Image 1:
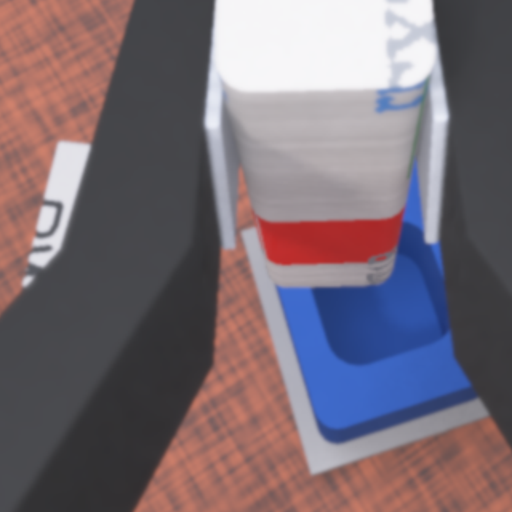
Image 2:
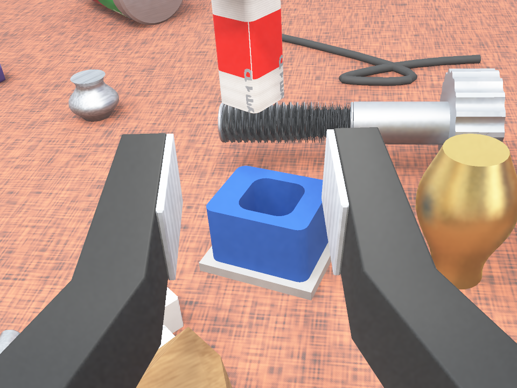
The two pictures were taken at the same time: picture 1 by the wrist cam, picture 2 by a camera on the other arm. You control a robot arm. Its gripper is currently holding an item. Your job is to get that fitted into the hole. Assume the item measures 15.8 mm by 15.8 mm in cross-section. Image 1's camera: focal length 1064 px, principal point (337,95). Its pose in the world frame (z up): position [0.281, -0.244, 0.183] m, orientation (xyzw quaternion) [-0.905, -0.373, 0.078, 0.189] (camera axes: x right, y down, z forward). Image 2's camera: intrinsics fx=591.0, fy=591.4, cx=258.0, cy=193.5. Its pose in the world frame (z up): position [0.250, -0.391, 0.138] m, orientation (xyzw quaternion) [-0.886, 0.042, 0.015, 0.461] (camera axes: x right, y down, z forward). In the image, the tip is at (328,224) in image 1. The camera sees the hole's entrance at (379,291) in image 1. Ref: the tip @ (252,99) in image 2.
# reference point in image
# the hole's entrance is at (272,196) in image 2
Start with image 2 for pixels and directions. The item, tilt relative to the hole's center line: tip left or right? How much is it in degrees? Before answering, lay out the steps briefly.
Tip at (252,99)
30 mm back along its center line: (246,5)
If it were straight, that would be at (245,5)
The difference has a component of 0.8 px right
At about 3.42 px/mm, that's 0.8 / 3.42 = 0.2 mm
Its top leans asin(0.2 / 30) = 0° that way
Answer: 0°
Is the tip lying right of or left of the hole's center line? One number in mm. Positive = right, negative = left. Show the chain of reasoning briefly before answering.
Tip at (252,99), hole at (272,196)
Gap along the axis ≈ 43.8 mm
Pushed straight in, it lands at (261,208)
Its miss has a component of 11.4 px left
Scale that way ≈ 2.71 px/mm
Offset = 11.4 / 2.71 = 4.2 mm
Answer: -4.2
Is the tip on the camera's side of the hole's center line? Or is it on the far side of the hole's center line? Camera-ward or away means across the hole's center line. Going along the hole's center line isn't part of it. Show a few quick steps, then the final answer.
Image 2: tip at (252,99), hole at (272,196)
Image 1: tip at (328,224), hole at (379,291)
Let g be the gap along the axis, d the offset away from image 2's camera, and s the offset to the right in image 2
s ≈ -4.2 mm
In image 2 it looks 31.6 mm out along the axis: 0.81 g + 0.58 d + 0.01 s = 31.6
In image 1 it looks 7.1 mm out along the axis: 0.23 g + 0.78 d - 0.59 s = 7.1
Solving: g = 44.1 mm, d = -7.1 mm
Answer: Camera's side
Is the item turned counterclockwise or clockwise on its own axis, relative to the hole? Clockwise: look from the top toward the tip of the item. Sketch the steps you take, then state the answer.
Across its tip, its midline runs from (234,93) to (272,105)
Matched to the hole, that would run from (231,95) to (275,102)
So it's rolled about 16° clockwise
Answer: Clockwise
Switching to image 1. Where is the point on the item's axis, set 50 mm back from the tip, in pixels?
(325,56)
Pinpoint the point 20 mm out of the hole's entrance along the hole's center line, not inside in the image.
(384,259)
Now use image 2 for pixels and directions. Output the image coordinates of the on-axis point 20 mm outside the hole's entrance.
(269,150)
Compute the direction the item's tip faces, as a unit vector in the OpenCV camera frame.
[0.06, 0.81, 0.58]
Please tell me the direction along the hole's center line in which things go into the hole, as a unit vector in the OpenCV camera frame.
[0.07, 0.82, 0.57]
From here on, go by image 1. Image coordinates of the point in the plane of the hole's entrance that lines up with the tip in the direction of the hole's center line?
(330,302)
